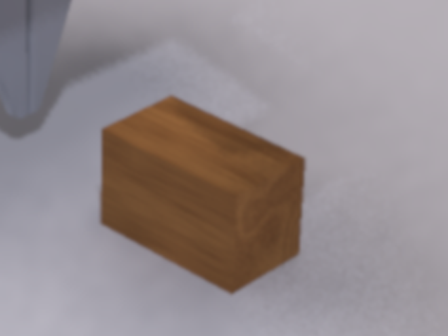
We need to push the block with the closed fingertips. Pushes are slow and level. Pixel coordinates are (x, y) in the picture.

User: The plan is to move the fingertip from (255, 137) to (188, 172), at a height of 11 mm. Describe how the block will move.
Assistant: It slides, and turns counterclockwise by about 30° (seen from above).
